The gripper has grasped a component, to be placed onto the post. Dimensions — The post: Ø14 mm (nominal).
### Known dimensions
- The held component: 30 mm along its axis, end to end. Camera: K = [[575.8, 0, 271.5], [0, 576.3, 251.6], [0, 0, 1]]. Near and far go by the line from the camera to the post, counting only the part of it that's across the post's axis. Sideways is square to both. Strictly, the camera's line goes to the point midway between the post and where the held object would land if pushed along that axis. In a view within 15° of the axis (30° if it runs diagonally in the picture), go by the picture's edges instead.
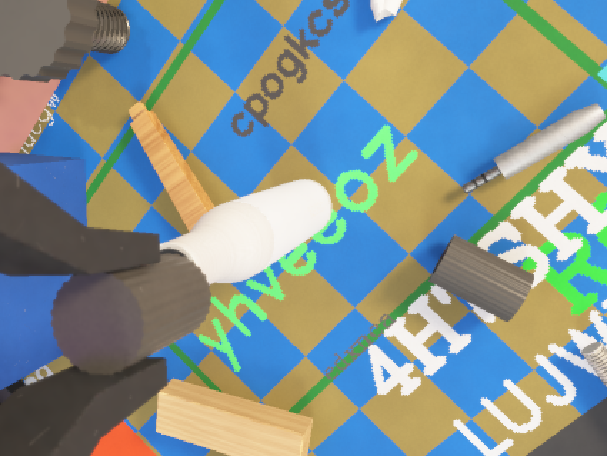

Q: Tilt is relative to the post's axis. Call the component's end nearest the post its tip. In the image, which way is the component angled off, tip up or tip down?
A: Tip down

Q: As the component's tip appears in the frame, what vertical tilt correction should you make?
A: Tip tilted up

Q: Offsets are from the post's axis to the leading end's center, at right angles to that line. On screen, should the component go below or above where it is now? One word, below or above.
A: above

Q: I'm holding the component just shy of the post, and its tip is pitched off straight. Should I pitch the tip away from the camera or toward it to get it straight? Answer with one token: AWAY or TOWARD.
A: TOWARD

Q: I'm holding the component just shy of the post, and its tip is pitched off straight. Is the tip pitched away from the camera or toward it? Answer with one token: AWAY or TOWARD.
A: AWAY
